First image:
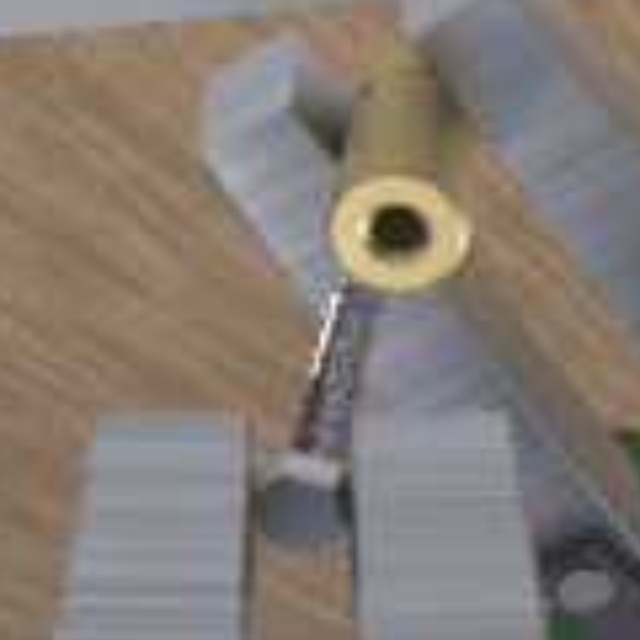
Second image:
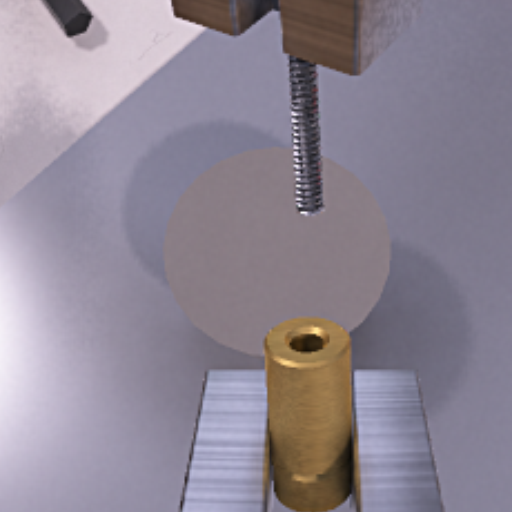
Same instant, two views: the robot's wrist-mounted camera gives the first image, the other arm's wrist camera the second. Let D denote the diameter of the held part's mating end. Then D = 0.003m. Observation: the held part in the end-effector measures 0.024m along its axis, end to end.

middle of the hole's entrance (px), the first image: (395, 233)
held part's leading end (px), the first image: (359, 300)
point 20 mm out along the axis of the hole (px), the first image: (367, 387)
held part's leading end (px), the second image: (309, 210)
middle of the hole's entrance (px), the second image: (307, 339)
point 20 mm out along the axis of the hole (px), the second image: (301, 175)
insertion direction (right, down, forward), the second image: [0.03, 0.96, 0.29]
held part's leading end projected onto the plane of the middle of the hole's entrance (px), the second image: (313, 323)
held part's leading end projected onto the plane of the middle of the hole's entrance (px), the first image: (380, 195)

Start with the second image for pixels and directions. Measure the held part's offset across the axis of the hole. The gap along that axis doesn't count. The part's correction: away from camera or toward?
Toward the camera.

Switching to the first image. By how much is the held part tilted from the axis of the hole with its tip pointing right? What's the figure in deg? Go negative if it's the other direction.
2
